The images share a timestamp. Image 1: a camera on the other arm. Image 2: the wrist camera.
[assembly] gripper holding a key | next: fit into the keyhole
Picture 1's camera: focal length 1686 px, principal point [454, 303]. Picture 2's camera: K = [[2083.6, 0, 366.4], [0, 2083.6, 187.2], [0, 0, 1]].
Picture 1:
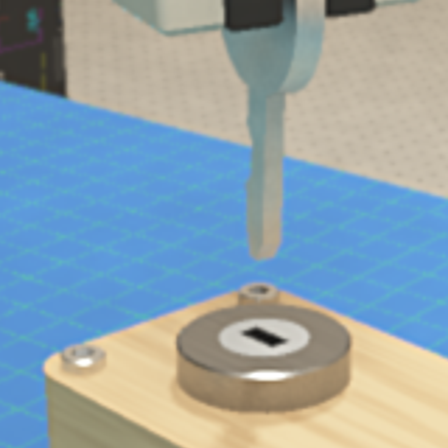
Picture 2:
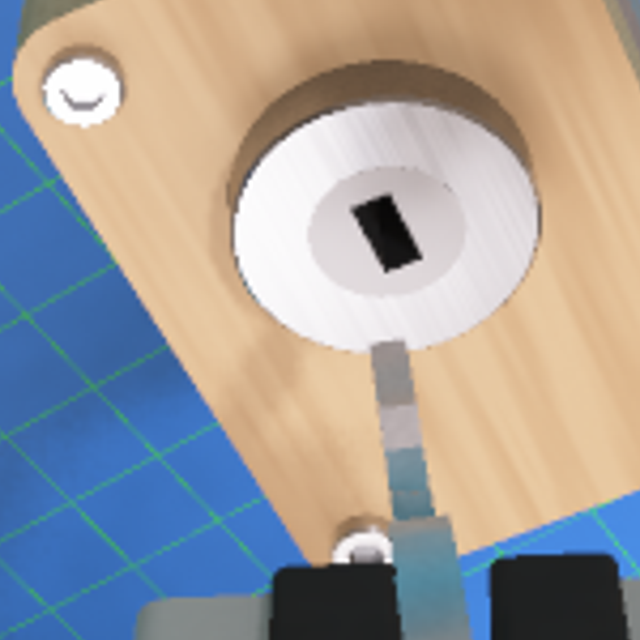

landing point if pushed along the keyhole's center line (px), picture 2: [376, 250]
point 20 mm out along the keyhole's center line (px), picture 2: [408, 399]
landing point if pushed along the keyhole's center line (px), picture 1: [262, 342]
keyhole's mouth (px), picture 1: [264, 337]
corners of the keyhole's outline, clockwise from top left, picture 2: [349, 207], [389, 191], [423, 257], [385, 273]
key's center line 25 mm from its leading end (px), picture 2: [427, 607]
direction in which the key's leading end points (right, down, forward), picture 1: [-0.07, 0.91, 0.41]
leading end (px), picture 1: [261, 256]

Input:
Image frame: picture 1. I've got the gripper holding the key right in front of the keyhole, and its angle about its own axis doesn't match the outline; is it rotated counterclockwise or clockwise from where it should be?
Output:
It's rotated 18° clockwise from where it should be.
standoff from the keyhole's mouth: 12.5 mm
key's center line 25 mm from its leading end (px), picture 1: [266, 73]
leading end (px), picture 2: [388, 351]
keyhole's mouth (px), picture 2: [387, 233]
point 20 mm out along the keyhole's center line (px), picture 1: [263, 198]

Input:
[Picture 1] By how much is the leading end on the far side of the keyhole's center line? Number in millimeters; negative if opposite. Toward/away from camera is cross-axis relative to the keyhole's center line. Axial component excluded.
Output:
-1.7

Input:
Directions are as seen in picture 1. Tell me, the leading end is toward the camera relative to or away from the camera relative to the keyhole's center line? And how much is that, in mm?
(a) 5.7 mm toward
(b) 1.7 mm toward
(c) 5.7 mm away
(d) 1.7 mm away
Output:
b

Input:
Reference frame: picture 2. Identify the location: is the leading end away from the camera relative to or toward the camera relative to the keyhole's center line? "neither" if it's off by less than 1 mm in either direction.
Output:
away

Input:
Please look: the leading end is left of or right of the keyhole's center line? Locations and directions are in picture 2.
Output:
left

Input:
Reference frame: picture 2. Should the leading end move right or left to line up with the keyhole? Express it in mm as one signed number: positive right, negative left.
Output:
1.0
